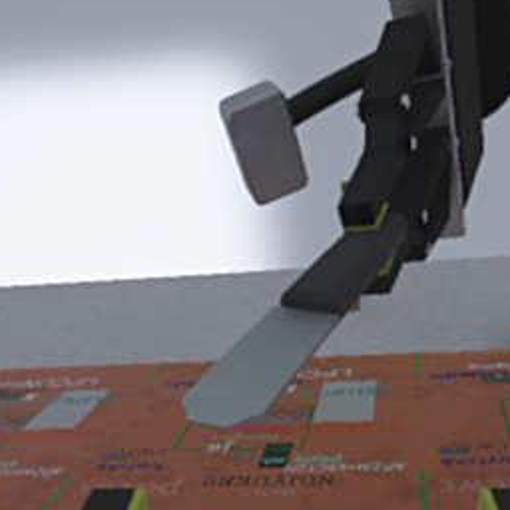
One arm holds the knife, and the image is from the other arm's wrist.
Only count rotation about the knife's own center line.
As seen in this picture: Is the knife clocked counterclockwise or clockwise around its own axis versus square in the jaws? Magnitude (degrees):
Clockwise, 12°
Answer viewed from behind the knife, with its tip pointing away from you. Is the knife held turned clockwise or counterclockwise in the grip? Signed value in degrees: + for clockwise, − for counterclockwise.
-12
